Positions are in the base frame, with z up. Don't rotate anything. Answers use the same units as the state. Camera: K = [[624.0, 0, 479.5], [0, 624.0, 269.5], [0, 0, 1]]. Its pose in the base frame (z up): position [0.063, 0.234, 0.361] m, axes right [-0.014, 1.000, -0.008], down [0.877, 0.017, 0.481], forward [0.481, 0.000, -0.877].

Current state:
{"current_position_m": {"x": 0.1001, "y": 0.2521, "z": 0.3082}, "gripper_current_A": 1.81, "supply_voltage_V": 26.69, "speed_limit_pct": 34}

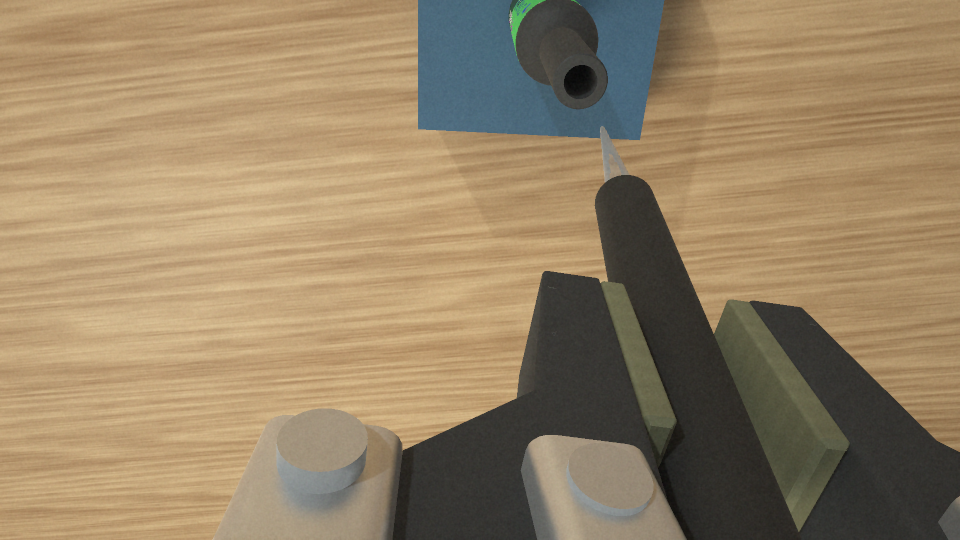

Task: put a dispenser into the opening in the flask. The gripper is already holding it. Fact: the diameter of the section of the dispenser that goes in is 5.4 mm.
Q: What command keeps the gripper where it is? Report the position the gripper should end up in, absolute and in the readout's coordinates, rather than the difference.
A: {"x": 0.1001, "y": 0.2521, "z": 0.3082}

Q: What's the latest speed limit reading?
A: 34%

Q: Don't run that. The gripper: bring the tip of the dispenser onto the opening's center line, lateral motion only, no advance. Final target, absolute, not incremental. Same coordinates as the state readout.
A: {"x": 0.0957, "y": 0.2504, "z": 0.3082}
